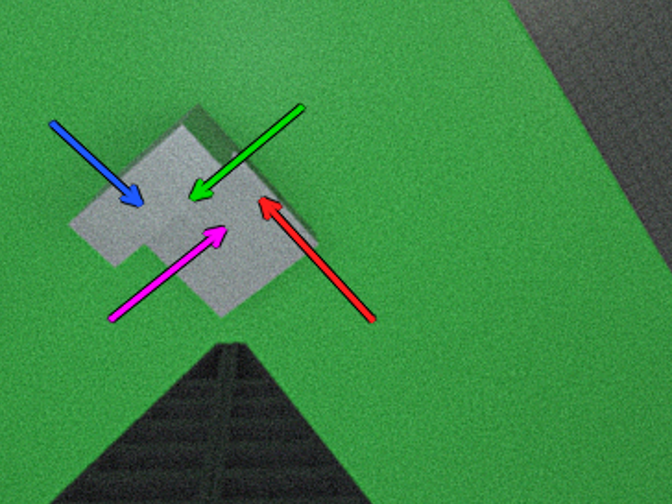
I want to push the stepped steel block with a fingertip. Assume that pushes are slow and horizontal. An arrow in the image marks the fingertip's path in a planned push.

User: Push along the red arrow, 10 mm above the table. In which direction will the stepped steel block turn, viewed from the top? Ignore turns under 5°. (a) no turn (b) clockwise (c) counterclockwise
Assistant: c
